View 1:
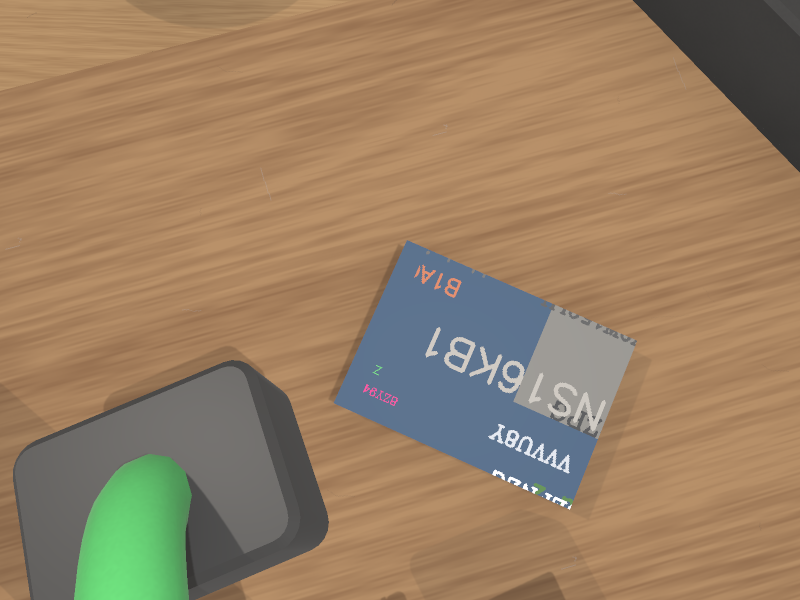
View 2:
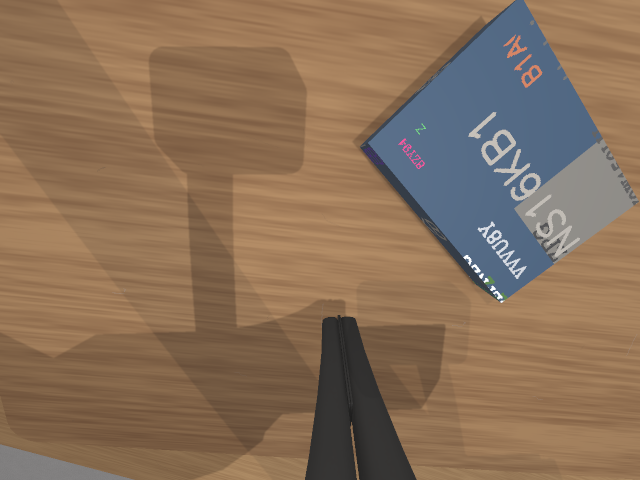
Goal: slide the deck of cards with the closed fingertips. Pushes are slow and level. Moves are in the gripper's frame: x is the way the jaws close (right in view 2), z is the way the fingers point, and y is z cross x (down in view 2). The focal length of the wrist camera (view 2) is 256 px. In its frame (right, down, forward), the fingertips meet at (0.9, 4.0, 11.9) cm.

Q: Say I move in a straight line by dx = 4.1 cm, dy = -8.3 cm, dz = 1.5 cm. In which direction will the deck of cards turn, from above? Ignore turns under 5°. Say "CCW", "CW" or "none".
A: CW
